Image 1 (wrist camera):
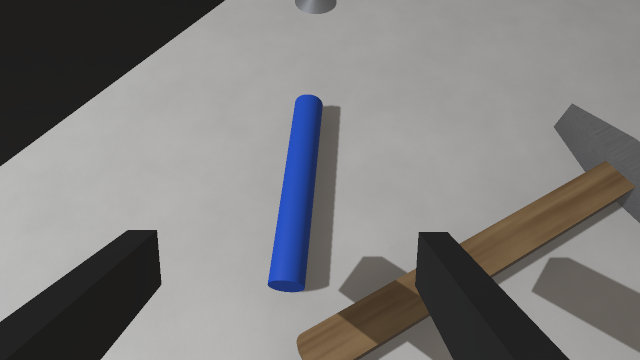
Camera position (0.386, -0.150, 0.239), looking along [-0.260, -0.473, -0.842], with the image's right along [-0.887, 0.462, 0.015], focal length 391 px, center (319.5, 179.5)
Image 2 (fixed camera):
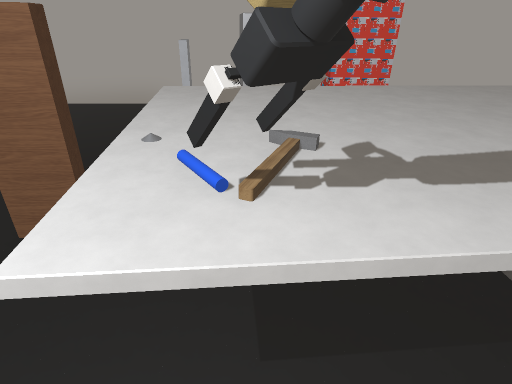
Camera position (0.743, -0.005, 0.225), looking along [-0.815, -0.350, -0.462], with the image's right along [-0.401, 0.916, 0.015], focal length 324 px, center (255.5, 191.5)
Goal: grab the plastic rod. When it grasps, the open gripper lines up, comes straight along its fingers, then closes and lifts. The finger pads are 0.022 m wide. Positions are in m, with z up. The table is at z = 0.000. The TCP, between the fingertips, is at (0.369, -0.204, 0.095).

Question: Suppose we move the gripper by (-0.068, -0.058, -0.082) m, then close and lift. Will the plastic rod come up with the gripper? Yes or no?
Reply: Yes
